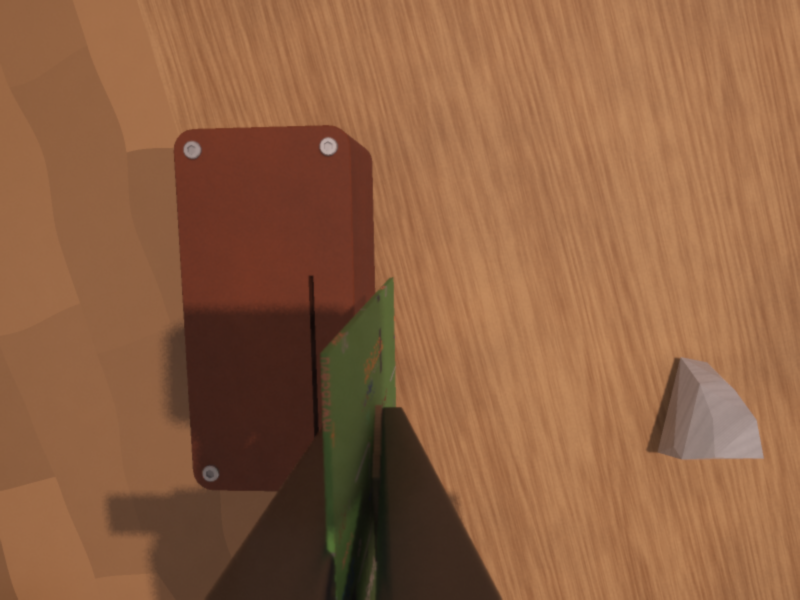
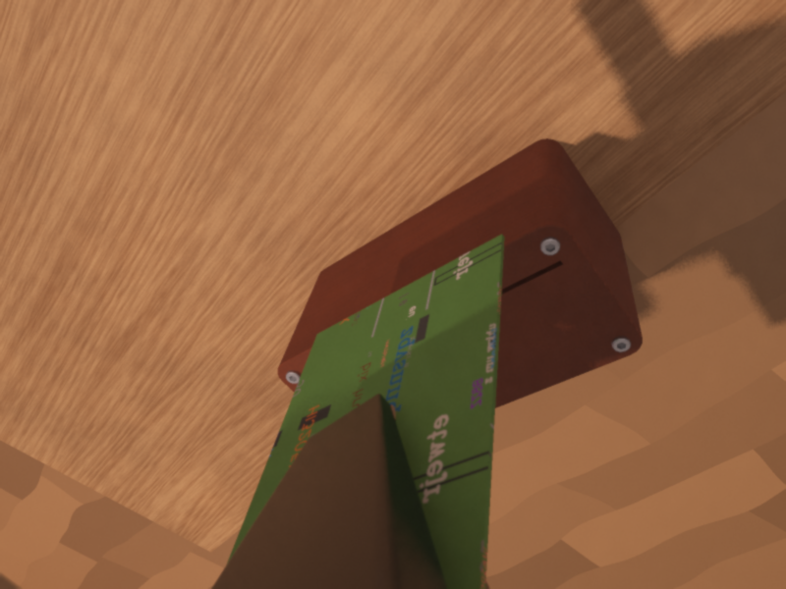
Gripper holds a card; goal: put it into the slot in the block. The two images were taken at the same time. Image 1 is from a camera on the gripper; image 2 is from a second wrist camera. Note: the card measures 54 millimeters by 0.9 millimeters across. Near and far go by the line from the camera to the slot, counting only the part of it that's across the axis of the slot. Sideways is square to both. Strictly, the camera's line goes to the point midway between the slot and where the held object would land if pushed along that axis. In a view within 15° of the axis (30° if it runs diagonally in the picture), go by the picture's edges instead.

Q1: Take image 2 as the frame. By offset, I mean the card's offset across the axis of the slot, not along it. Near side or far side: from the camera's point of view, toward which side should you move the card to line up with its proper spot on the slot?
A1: Far side
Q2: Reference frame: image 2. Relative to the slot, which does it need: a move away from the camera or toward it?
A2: away
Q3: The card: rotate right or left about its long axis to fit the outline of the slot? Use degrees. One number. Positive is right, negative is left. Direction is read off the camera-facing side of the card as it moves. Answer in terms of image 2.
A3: 0
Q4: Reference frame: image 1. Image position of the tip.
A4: (393, 388)
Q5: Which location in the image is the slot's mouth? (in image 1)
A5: (314, 375)
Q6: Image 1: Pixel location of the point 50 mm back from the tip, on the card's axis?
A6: (369, 467)
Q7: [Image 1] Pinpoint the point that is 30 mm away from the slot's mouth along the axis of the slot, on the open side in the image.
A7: (287, 408)
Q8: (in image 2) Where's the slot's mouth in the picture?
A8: (469, 307)
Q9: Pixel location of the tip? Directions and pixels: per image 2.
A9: (403, 289)
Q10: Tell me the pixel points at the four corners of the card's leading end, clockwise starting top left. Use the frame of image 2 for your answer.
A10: (321, 331), (496, 236), (498, 239), (323, 333)
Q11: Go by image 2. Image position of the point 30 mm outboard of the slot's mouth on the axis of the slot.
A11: (460, 388)
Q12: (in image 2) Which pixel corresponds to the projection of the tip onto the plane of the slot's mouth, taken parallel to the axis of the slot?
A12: (413, 247)
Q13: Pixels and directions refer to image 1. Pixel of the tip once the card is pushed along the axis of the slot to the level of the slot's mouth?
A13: (399, 371)
